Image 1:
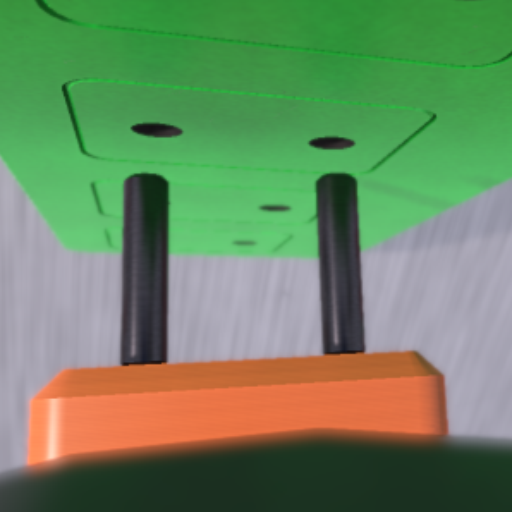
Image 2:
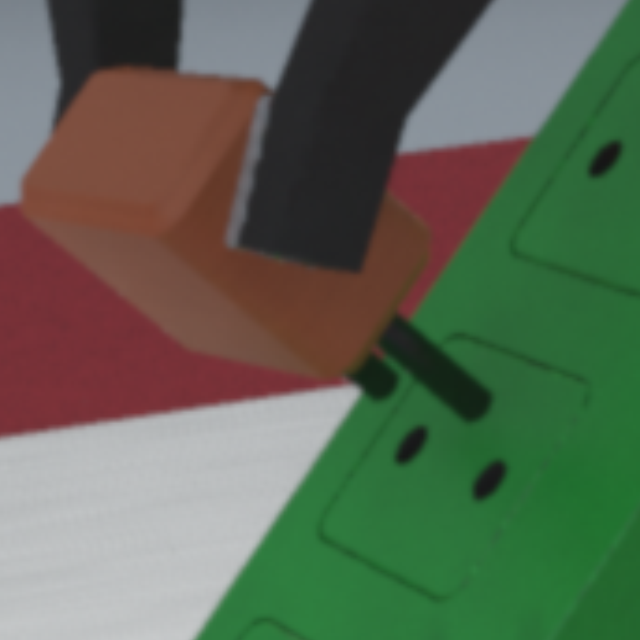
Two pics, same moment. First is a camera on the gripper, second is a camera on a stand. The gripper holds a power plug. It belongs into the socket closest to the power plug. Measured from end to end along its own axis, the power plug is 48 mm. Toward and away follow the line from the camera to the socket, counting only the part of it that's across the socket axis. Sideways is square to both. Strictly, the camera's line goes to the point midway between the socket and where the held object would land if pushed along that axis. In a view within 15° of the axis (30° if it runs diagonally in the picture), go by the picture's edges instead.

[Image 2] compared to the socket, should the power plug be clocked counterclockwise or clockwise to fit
clockwise

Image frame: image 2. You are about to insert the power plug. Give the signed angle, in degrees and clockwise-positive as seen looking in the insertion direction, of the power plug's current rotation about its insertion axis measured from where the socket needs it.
-6°

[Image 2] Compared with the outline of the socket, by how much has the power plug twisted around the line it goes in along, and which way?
Anticlockwise, 6°.

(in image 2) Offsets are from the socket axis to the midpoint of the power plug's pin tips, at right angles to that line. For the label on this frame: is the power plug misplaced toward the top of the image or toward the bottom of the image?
Top

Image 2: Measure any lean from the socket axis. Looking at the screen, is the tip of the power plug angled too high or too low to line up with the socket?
Too low

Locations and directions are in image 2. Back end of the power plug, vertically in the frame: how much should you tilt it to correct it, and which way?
3°, down

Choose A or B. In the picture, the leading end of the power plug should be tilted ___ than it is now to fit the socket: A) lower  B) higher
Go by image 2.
B

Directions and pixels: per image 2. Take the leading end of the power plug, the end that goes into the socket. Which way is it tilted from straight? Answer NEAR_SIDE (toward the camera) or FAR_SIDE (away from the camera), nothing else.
FAR_SIDE
